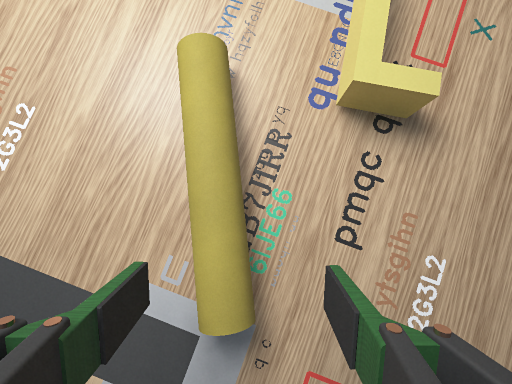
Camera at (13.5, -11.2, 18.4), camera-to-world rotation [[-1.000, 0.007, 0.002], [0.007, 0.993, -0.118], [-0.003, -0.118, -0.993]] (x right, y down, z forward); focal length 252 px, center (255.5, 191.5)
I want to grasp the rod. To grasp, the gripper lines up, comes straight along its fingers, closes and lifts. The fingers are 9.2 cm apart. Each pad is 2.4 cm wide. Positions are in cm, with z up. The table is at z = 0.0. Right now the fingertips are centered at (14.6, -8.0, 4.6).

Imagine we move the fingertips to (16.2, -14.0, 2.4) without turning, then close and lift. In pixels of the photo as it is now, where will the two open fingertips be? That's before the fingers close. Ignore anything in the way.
(143, 178) and (286, 180)

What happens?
It's held firmly, and lifts cleanly.

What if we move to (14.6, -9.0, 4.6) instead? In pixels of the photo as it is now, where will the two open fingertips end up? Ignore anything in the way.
(150, 263) and (323, 266)

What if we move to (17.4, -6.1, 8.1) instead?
(35, 355) and (276, 360)

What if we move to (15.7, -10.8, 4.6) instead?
(132, 229) and (303, 232)
